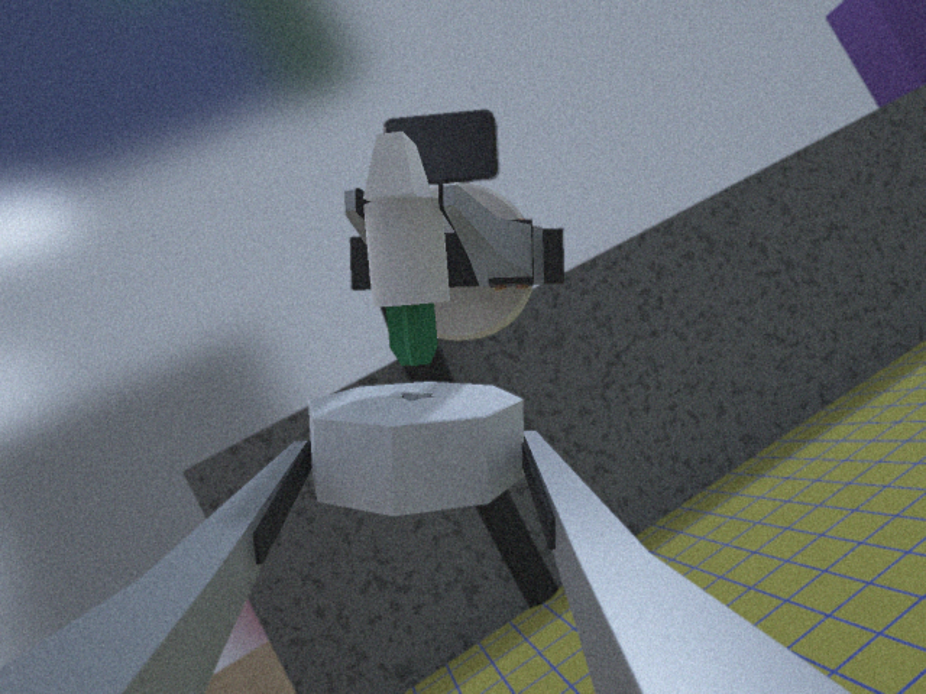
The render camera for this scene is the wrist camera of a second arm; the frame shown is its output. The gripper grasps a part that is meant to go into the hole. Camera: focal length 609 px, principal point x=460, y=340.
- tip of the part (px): x=416, y=363
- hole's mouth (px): x=415, y=395
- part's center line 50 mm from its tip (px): x=397, y=145
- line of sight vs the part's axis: 83°
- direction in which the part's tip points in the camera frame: [0.08, 0.99, 0.08]
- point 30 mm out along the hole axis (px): x=410, y=259
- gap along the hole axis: 6.1 mm
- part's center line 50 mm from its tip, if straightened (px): x=409, y=144
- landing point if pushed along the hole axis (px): x=417, y=389
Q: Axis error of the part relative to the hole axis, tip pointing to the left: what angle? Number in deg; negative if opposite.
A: -3
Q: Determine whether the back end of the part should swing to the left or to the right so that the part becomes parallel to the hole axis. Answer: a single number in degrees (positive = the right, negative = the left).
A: 3
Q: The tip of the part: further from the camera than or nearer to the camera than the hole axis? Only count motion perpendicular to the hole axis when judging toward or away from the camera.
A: further
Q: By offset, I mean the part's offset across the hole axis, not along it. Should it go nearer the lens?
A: Yes
